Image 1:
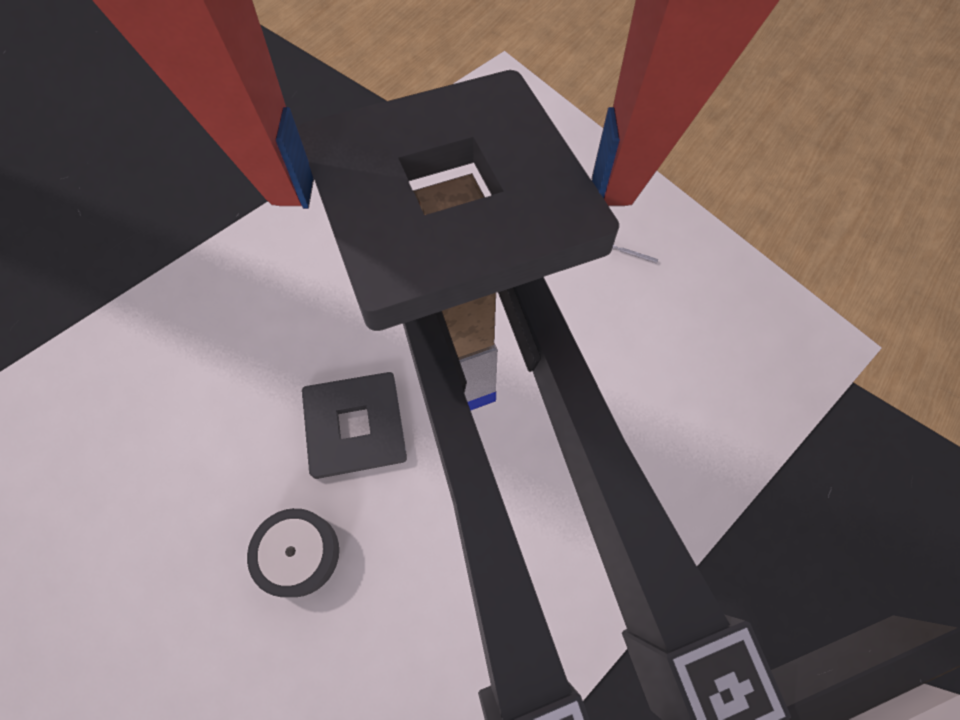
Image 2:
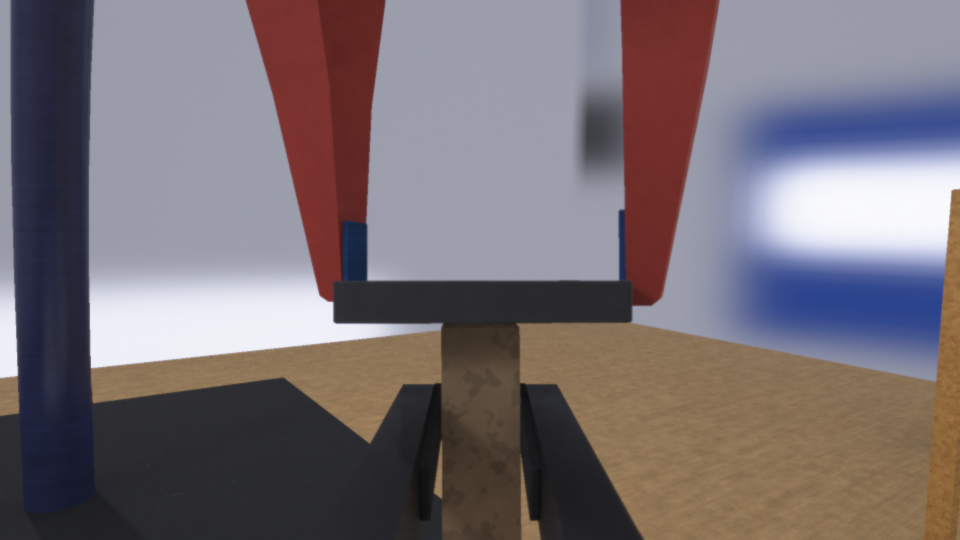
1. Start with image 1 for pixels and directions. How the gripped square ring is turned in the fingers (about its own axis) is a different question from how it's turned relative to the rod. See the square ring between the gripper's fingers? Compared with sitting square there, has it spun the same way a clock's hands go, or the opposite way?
It has spun the opposite way to a clock's hands, by 22°.
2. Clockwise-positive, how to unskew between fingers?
+22°
